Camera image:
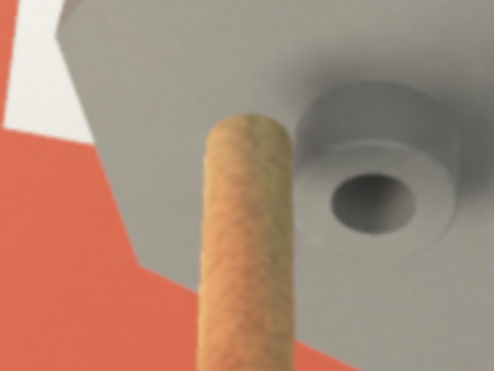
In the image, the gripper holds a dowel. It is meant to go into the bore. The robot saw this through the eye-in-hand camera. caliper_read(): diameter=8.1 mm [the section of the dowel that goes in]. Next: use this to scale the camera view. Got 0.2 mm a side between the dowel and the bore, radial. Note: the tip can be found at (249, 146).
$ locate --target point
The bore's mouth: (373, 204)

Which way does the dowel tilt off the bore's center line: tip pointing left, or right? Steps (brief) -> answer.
Tip at (249, 146)
20 mm back along its center line: (247, 298)
If it were straight, that would be at (230, 305)
The difference has a component of 17.1 px right
At about 11.71 px/mm, that's 17.1 / 11.71 = 1.5 mm
Its tail end leans asin(1.5 / 20) = 4° that way, so its tip points left
Answer: left
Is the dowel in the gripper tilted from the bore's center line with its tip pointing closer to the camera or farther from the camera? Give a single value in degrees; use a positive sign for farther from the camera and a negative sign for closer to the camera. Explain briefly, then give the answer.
Tip at (249, 146)
20 mm back along its center line: (247, 298)
If it were straight, that would be at (230, 305)
The difference has a component of 7.4 px closer to the camera
At about 7.76 px/mm, that's 7.4 / 7.76 = 1.0 mm
Its tail end leans asin(1.0 / 20) = 3° that way, so its tip points farther from the camera
Answer: +3
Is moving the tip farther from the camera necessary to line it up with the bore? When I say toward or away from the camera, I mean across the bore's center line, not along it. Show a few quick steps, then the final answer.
Tip at (249, 146), bore at (373, 204)
Gap along the axis ≈ 0.5 mm
Pushed straight in, it lands at (250, 142)
Its miss has a component of 51.8 px closer to the camera
Scale that way ≈ 7.46 px/mm
Offset = 51.8 / 7.46 = 6.9 mm
Answer: yes
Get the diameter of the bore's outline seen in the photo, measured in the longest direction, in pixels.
87 px
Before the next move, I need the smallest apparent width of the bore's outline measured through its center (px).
61 px
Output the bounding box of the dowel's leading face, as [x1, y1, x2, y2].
[206, 113, 292, 178]
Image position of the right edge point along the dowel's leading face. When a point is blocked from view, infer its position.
(292, 147)
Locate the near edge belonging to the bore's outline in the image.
(377, 173)
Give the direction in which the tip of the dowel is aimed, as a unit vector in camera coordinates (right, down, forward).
[-0.08, -0.64, 0.76]
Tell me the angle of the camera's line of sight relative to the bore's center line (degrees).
45°
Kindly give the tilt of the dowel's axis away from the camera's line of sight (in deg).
41°
